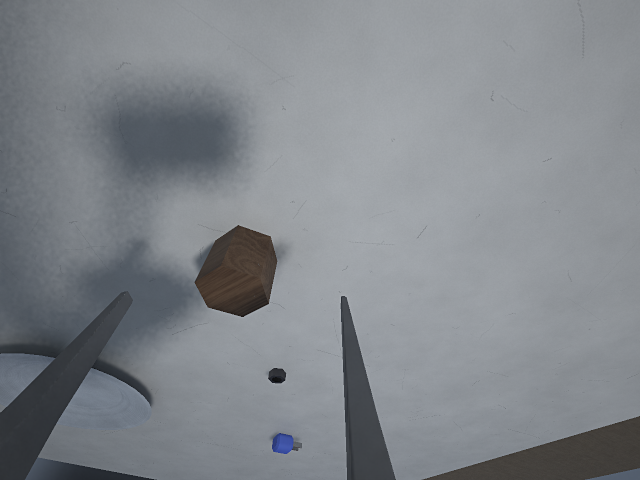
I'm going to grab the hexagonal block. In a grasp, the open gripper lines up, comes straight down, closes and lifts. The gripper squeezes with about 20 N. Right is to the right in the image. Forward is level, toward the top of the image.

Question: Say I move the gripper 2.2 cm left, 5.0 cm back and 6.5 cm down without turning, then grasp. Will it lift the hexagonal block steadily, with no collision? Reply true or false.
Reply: true
